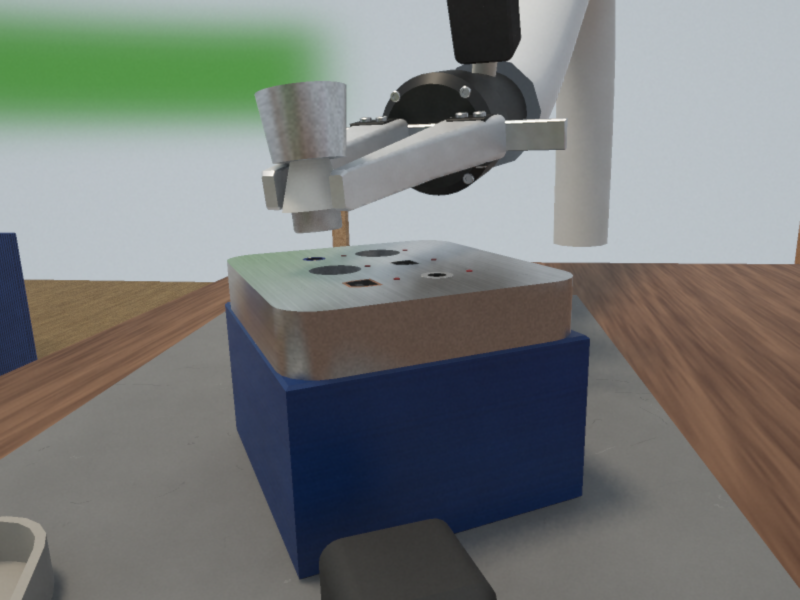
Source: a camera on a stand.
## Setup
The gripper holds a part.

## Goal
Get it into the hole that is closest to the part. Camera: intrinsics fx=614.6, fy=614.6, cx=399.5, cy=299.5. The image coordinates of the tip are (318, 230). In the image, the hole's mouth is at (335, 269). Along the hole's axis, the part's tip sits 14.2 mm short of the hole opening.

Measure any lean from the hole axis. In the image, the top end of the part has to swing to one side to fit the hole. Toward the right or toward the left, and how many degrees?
Toward the right, 4°
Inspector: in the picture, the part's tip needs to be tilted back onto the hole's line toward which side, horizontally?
Left
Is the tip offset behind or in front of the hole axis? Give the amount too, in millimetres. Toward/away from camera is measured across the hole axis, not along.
in front, 7 mm
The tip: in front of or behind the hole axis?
in front
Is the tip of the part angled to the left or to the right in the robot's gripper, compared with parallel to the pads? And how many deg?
right, 5 degrees
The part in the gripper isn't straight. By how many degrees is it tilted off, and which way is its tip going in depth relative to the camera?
2°, tip toward the camera
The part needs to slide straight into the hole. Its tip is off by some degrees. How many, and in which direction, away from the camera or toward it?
2 degrees, toward the camera.
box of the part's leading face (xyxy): [295, 227, 341, 233]
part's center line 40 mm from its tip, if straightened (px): (311, 97)
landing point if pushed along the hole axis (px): (320, 274)
